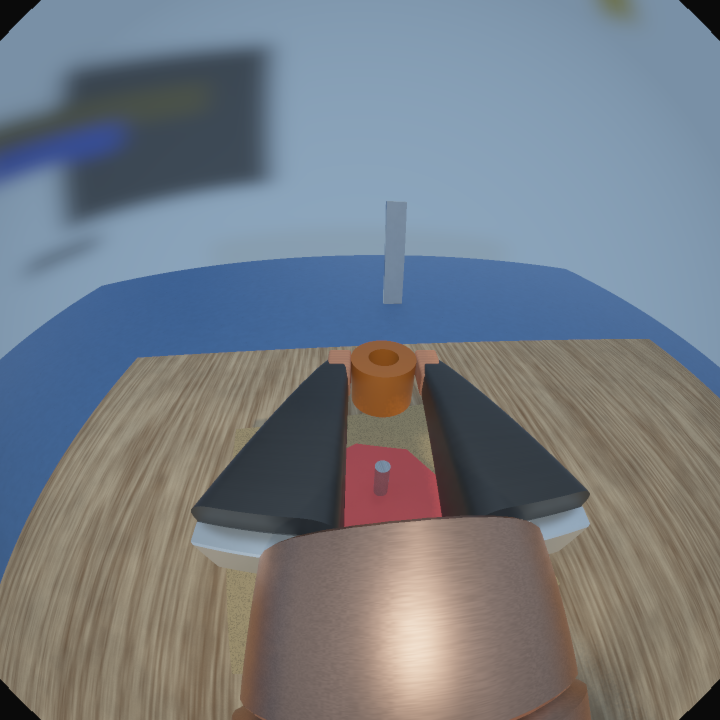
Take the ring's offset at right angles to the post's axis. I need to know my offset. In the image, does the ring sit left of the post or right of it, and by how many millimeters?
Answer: Left of it, 3.2 mm

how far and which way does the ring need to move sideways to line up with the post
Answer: 3.2 mm right

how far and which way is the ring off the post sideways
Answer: 3.2 mm left

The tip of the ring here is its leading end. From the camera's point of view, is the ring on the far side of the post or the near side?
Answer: The near side

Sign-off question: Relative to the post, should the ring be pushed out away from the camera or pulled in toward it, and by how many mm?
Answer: Out away from the camera, 12.4 mm
